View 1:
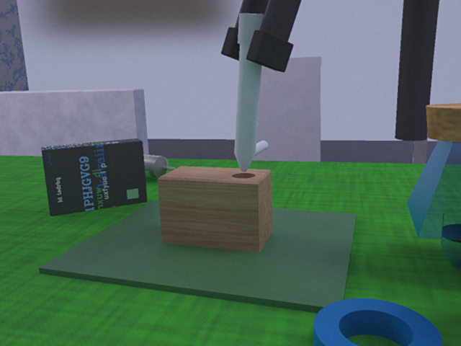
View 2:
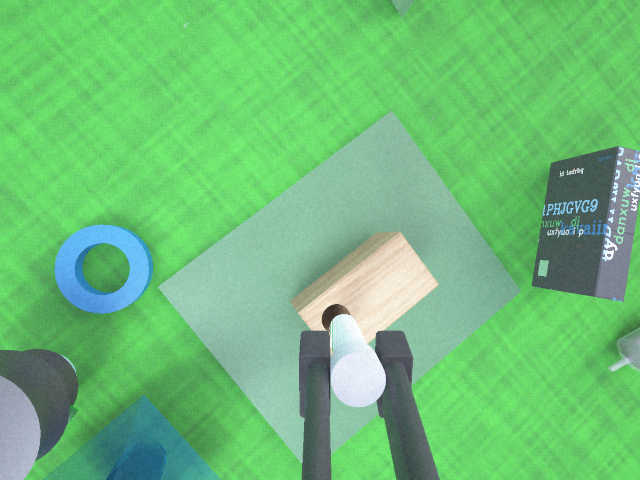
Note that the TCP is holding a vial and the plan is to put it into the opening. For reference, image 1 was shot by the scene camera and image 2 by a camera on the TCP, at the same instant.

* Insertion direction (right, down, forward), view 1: [0.03, 0.97, 0.23]
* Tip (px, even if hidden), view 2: (342, 323)
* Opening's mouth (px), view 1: (243, 175)
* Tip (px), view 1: (243, 171)

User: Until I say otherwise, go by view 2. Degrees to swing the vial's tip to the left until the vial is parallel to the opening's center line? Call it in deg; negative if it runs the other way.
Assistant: 9.1

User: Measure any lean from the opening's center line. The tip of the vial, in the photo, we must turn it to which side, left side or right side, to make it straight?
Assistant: left
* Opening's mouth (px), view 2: (336, 319)
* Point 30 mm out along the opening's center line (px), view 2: (351, 332)
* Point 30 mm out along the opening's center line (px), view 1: (242, 121)
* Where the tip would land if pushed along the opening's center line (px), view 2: (341, 323)
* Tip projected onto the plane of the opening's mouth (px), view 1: (243, 174)
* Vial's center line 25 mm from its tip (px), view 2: (345, 335)
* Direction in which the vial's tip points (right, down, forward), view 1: [-0.05, 0.93, 0.36]

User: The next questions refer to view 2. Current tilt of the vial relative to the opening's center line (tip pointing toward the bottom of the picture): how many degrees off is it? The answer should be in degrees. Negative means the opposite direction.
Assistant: 0.7

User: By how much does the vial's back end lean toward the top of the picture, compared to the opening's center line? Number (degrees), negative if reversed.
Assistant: 0.7

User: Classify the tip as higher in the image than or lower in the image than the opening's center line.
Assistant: Lower

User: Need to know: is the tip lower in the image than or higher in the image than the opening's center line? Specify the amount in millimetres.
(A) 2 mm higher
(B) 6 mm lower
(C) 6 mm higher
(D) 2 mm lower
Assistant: D
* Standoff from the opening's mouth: 2 mm

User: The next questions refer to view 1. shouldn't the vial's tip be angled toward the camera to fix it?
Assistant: yes

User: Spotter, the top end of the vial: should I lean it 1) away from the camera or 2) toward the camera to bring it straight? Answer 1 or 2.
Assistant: 1
